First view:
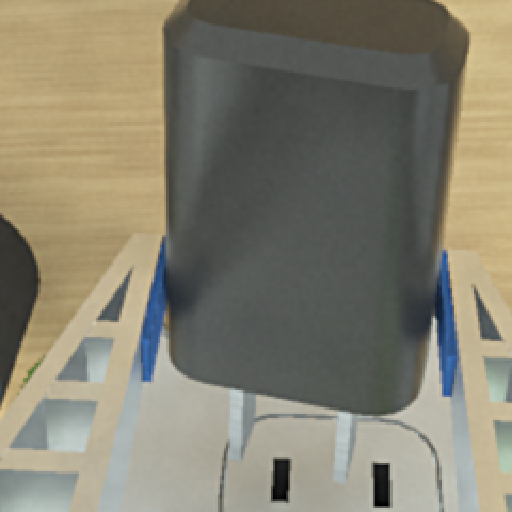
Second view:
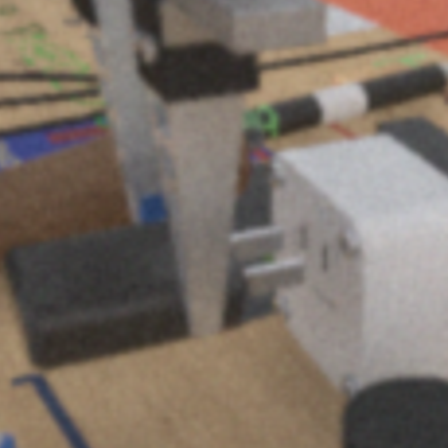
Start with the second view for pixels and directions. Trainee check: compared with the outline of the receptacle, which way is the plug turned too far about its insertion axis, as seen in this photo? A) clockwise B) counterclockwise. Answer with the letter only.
A
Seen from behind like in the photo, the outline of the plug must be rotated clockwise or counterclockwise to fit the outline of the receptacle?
counterclockwise
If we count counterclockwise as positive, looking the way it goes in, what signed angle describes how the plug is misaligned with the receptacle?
-11.4°
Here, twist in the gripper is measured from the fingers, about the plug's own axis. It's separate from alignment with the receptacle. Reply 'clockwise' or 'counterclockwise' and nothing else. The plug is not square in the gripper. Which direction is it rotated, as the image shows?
clockwise
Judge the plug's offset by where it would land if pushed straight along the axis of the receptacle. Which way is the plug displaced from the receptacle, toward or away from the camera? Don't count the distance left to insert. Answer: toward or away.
toward
